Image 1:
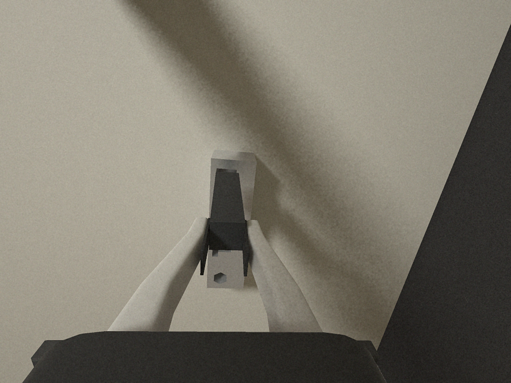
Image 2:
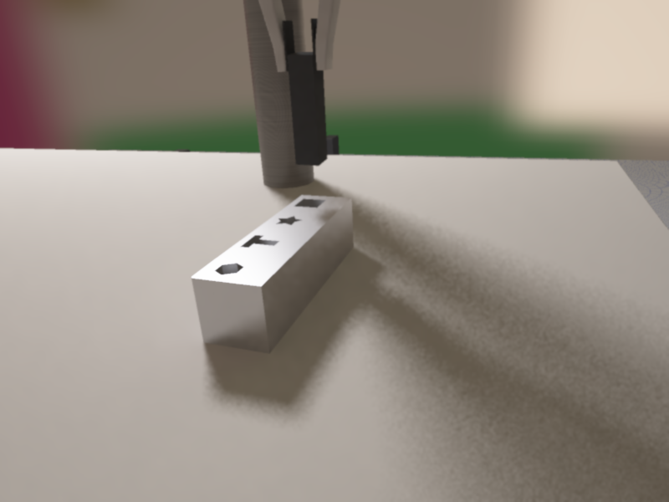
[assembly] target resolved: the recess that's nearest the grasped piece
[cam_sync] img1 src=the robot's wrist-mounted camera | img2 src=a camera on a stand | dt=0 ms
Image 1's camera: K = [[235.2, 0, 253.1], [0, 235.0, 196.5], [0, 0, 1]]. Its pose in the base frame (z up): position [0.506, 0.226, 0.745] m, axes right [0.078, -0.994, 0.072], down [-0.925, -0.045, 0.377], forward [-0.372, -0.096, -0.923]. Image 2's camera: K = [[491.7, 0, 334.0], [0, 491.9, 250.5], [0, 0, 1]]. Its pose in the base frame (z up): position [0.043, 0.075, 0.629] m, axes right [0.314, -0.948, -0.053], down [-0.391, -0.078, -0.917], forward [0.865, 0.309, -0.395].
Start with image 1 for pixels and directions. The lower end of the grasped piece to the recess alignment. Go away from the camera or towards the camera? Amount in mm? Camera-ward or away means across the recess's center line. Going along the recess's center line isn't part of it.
7 mm away

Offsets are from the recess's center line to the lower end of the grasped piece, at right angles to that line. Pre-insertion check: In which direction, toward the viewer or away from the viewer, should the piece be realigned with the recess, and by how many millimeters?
Away from the viewer, 7 mm

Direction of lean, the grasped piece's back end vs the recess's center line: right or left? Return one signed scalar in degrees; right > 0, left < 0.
2

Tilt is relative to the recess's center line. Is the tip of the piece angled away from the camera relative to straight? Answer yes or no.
no

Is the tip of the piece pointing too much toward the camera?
Yes
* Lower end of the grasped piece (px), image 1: (226, 182)
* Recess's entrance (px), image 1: (226, 178)
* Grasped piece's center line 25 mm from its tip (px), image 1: (226, 193)
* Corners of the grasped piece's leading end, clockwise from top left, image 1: (215, 171), (238, 172), (237, 193), (215, 192)
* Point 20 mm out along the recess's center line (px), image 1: (225, 184)
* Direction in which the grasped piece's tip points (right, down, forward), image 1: [-0.10, -0.44, 0.89]
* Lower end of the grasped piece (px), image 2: (311, 161)
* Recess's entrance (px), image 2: (310, 203)
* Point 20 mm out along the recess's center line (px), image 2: (308, 180)
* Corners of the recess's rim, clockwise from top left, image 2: (293, 206), (303, 198), (326, 200), (317, 207)
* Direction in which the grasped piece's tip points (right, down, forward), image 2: [0.04, 0.89, 0.46]
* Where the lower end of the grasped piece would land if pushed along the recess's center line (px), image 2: (314, 200)
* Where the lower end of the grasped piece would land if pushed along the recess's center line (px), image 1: (227, 172)
